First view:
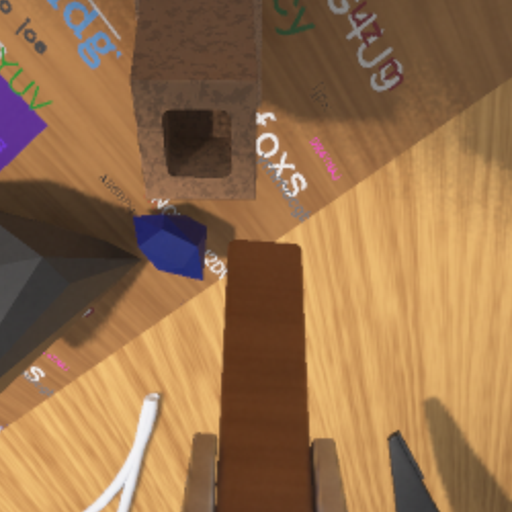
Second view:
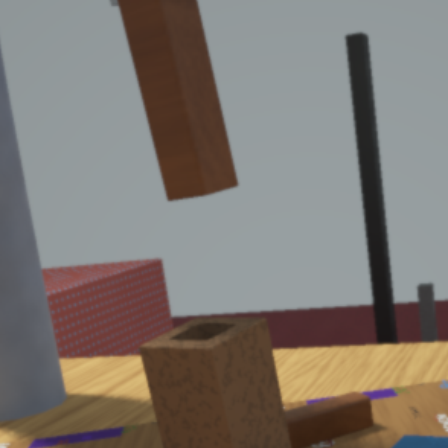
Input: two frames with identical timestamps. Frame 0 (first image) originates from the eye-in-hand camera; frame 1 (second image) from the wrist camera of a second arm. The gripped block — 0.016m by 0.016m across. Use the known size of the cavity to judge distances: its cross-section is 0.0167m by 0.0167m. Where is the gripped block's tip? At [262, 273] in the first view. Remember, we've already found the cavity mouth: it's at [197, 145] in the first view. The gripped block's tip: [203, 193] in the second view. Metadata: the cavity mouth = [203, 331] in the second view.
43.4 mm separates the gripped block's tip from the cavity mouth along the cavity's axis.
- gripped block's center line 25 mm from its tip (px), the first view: [262, 354]
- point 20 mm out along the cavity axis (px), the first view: [196, 193]
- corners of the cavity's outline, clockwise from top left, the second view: [166, 340], [199, 323], [239, 323], [207, 340]
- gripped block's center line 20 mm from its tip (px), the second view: [186, 122]
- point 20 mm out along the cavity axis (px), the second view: [189, 270]
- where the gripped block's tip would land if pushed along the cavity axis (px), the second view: [232, 336]
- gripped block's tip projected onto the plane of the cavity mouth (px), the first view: [256, 160]

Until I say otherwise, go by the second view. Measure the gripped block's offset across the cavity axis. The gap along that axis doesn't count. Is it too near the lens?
Yes

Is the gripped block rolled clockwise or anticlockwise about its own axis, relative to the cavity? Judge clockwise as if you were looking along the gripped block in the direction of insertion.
clockwise

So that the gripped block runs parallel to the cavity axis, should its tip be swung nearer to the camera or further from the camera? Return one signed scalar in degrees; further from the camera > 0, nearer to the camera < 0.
1
